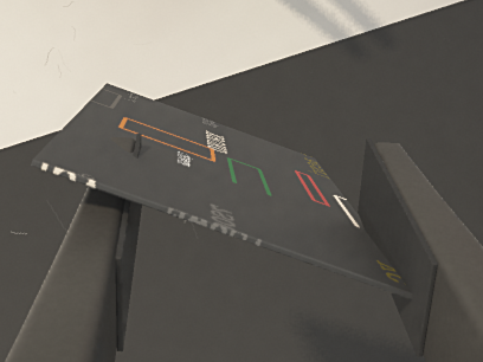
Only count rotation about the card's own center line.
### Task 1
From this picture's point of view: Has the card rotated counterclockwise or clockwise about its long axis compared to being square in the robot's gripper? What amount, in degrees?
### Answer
Clockwise, 19°
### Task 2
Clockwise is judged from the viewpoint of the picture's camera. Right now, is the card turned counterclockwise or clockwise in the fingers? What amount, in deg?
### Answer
Clockwise, 19°
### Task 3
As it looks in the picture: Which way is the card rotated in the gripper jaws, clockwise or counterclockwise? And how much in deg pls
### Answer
Clockwise, 19°
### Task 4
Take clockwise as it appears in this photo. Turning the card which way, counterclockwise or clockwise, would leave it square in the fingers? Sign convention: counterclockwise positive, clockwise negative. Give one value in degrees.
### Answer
+19
